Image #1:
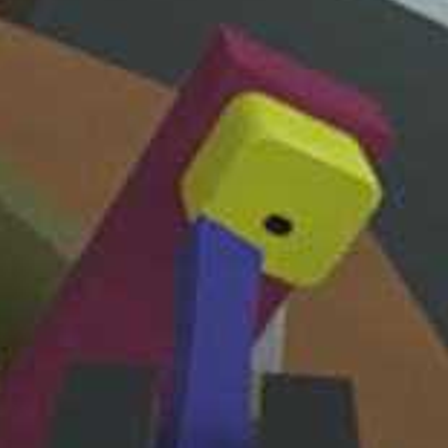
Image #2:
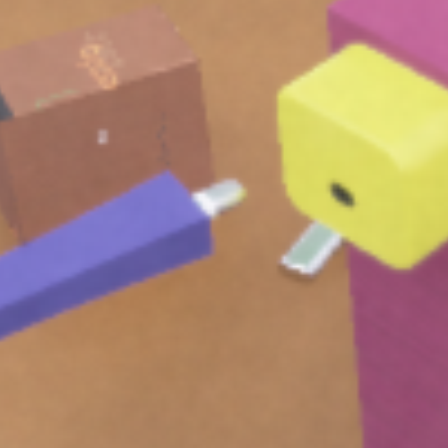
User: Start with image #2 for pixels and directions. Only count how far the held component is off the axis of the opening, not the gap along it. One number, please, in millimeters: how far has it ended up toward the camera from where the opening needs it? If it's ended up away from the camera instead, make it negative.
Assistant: -7.0 mm

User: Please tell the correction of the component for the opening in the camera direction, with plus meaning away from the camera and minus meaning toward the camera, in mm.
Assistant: -7.0 mm

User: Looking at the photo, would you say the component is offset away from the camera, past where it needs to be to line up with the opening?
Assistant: Yes

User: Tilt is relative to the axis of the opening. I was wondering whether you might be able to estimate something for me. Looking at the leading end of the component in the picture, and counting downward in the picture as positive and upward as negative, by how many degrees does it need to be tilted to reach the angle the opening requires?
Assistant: -9°

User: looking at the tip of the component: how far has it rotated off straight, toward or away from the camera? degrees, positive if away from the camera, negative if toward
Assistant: -8°

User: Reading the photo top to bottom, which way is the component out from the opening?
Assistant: Toward the top
